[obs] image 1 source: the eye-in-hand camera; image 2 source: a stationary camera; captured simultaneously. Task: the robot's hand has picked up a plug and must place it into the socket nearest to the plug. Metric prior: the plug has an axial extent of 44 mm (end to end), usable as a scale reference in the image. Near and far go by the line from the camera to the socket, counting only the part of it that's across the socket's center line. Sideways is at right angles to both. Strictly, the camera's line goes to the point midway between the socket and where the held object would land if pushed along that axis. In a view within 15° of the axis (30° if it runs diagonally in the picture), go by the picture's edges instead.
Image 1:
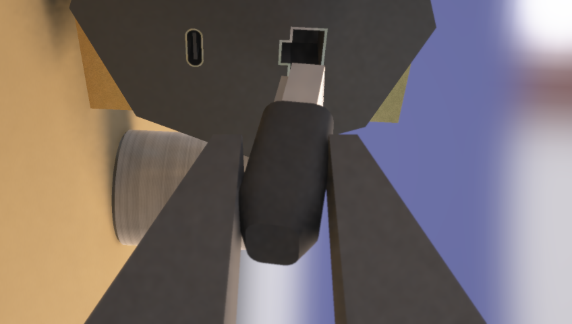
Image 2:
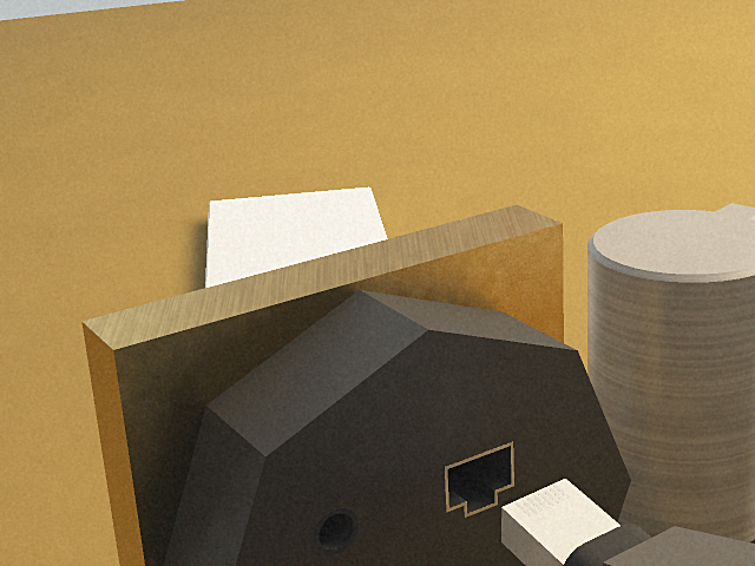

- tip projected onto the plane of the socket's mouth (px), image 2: (483, 475)
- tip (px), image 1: (307, 87)
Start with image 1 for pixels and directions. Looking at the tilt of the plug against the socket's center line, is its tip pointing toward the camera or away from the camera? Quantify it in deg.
away, 1°
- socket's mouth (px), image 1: (306, 53)
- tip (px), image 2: (532, 509)
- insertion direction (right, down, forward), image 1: [0.00, -0.65, 0.76]
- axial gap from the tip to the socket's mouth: 12.2 mm
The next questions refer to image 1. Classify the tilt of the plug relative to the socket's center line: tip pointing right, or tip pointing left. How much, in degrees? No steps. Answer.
right, 9°
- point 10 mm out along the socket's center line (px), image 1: (308, 78)
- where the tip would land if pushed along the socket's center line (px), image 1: (306, 56)
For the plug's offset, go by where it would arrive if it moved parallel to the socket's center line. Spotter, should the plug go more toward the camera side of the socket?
Yes
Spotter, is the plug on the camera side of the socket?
No
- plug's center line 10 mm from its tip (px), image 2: (575, 548)
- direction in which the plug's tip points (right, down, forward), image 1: [0.15, -0.63, 0.76]
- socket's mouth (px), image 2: (480, 476)
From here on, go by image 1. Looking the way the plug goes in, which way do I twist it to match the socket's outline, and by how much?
Clockwise, 3°
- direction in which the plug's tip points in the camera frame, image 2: [-0.52, -0.43, 0.74]
